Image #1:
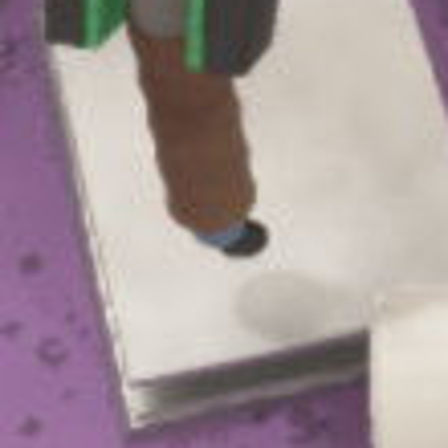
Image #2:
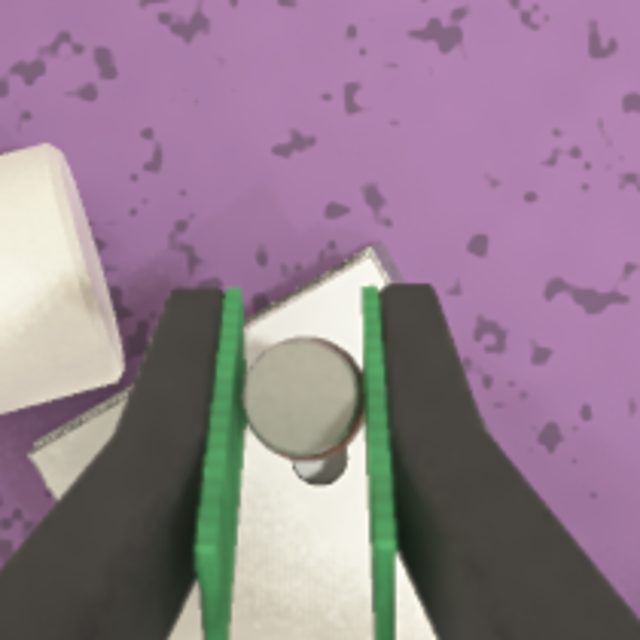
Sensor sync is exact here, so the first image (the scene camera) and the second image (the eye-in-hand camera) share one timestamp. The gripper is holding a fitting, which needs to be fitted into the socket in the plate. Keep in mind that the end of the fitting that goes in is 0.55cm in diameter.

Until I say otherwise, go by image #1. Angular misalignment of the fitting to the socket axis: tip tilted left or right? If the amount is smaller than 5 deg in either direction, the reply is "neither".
neither
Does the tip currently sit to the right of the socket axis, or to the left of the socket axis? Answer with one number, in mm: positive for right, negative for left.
-2.4
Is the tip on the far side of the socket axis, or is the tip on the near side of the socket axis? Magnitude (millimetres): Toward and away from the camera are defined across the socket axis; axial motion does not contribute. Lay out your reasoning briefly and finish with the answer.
Tip at (217, 227), socket at (241, 238)
Gap along the axis ≈ 10.0 mm
Pushed straight in, it lands at (226, 287)
Its miss has a component of 46.0 px to the near side
Scale that way ≈ 7.07 px/mm
Offset = 46.0 / 7.07 = 6.5 mm
Answer: near side, 6.5 mm
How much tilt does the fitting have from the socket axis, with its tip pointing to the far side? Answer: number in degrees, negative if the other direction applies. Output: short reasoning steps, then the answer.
If it were straight, the fitting would be seen about 40° from end-on
It's seen about 35° from end-on
Its tail end leans 40 - 35 = 5° to the near side, so its tip points to the far side
Answer: 5
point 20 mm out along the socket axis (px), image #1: (224, 116)
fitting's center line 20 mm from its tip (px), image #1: (194, 116)
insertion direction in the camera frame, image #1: [0.00, 0.64, 0.77]
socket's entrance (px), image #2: (319, 458)
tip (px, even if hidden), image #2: (313, 402)
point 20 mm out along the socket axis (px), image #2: (320, 486)
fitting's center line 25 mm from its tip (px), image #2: (308, 400)
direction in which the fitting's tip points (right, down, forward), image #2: [-0.02, 0.01, 1.00]
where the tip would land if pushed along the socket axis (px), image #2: (313, 392)
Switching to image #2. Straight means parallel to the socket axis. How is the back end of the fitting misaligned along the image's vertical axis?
Tilted up
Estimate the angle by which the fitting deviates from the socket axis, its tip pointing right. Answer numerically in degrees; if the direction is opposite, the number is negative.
1
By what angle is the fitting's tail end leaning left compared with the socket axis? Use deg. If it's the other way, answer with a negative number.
1
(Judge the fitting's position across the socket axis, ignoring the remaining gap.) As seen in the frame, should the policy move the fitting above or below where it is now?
Below
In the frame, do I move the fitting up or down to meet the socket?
down
